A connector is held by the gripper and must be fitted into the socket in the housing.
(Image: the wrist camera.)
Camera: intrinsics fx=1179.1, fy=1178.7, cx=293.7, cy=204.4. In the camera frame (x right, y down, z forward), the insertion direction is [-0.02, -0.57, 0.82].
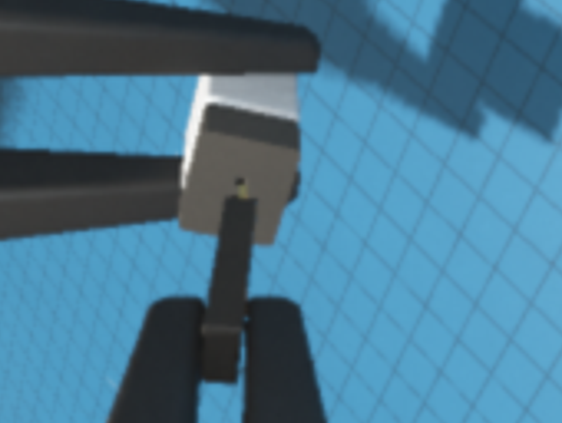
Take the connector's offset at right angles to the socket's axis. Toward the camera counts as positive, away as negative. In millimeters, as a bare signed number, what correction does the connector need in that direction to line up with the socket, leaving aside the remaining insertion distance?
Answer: -3

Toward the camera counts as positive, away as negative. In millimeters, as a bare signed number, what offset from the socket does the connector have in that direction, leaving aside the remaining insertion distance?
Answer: 3

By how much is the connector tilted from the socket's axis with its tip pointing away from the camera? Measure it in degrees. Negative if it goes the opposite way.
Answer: +9

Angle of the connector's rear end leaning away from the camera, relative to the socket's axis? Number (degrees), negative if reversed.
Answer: -9

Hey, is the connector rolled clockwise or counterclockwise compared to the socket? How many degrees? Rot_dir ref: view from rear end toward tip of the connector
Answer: Can't tell exactly from this view: somewhere between 2° clockwise and 33° counterclockwise. A closer look or another angle would help.

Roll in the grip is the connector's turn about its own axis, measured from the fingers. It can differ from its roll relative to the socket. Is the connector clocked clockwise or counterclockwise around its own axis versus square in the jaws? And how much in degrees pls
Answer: Unclear from this view: probably between 10° clockwise and 24° counterclockwise. I'd look again from closer, or from another side.
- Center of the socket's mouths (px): [238, 191]
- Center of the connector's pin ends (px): [242, 198]
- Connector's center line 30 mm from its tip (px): [223, 335]
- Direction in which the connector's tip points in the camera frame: [0.02, -0.42, 0.91]
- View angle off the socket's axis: 34°
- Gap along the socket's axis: 6 mm
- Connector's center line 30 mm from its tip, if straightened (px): [238, 378]
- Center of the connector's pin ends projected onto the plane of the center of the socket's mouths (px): [243, 171]
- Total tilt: 10°
